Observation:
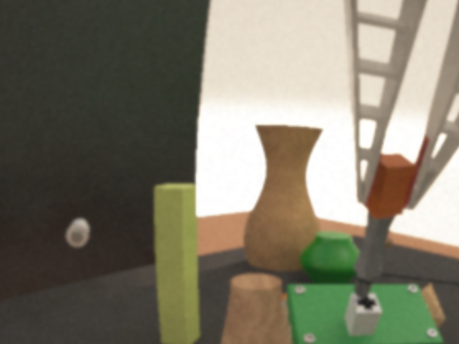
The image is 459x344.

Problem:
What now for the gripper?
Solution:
Swing the gripped fitting's rear end 3° to the right, pivoting on its tip. Roll it 16° clockwise, as seen from its rear end. Shift the gripped fitting 3.5 mm to the right. Then slide it straight in.
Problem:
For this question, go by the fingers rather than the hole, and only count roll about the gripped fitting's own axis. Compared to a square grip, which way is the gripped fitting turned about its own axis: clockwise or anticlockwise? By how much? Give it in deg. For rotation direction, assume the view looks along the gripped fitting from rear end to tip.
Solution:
Can't tell exactly from this view: probably between 14° anticlockwise and 48° anticlockwise. A closer look or another angle would help.
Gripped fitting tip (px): [360, 296]
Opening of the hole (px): [366, 302]
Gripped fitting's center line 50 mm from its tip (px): [384, 202]
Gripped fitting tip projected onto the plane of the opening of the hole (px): [359, 299]
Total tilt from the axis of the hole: 3°
